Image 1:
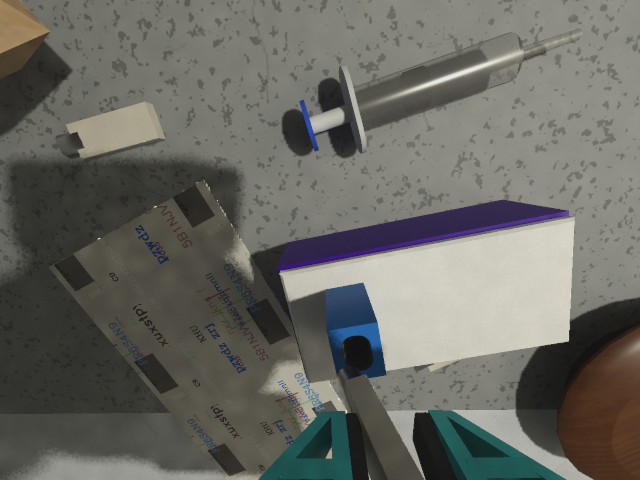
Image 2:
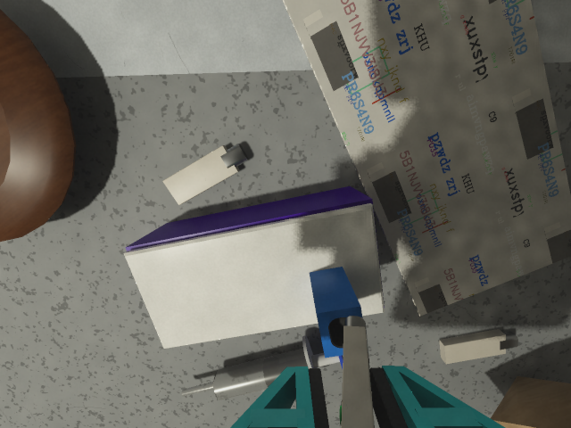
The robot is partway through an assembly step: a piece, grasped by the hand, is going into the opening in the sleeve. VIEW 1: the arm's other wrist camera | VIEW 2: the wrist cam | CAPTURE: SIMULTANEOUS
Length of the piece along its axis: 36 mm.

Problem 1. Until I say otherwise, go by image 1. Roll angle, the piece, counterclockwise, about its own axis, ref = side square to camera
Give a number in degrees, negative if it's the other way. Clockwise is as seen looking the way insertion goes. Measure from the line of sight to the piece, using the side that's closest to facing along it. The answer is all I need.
-13
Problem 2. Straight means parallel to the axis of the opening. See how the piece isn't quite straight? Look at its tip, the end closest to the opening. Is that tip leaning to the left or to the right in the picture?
Left
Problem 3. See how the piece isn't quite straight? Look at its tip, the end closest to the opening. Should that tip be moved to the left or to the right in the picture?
Right
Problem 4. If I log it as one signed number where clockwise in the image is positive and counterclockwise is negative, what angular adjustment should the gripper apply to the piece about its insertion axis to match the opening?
-3°
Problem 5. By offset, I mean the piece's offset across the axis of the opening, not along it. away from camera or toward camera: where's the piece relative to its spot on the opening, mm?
away from camera, 3.9 mm
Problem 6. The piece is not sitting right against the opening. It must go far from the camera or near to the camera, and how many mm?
Near to the camera, by 3.9 mm.
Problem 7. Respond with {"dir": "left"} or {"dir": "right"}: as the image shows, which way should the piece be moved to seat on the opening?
{"dir": "right"}
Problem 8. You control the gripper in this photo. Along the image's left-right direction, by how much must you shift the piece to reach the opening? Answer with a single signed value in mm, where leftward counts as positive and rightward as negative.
-2.7 mm
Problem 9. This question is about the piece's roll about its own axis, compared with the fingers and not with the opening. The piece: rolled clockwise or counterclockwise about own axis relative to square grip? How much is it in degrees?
counterclockwise, 7 degrees
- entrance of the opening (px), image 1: [357, 353]
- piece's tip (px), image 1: [348, 380]
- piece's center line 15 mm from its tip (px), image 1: [379, 448]
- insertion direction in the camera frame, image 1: [0.01, -0.26, 0.96]
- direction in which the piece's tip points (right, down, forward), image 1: [-0.23, -0.21, 0.95]
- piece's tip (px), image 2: [355, 328]
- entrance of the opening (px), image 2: [342, 333]
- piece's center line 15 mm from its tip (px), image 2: [357, 391]
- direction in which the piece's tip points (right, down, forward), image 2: [0.25, -0.30, 0.92]
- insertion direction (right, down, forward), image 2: [0.01, -0.26, 0.96]
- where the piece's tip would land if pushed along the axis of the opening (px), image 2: [351, 319]
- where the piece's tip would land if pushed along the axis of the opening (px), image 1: [347, 369]
